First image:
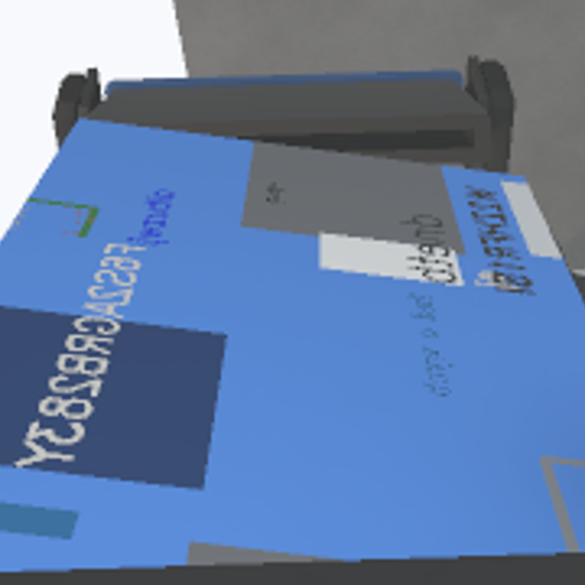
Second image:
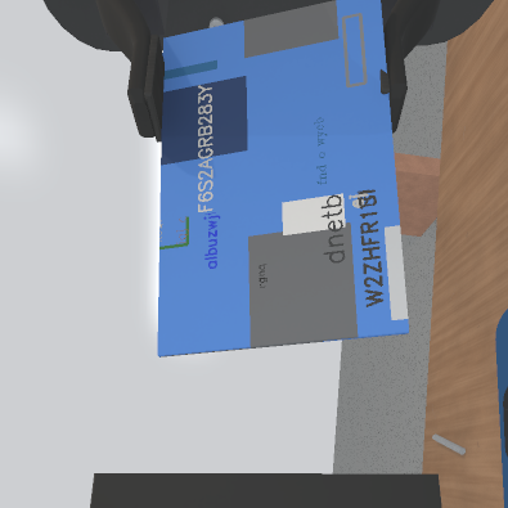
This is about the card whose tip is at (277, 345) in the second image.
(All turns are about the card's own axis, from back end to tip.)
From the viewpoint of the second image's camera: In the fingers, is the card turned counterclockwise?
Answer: Yes
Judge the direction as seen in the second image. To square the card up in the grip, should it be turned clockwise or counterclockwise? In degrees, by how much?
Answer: Clockwise, 9 degrees
